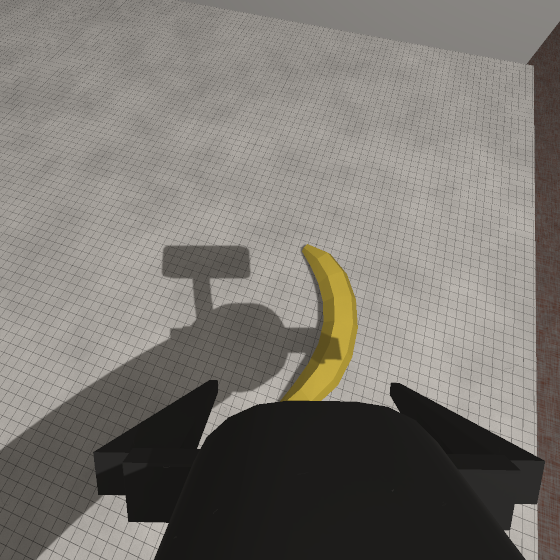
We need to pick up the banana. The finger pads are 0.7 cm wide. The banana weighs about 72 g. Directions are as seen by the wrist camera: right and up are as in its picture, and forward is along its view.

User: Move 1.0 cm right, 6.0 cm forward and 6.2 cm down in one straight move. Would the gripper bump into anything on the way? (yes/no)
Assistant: no

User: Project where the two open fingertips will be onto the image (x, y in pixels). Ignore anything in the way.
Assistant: (252, 439) and (368, 441)

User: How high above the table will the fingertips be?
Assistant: 3.0 cm
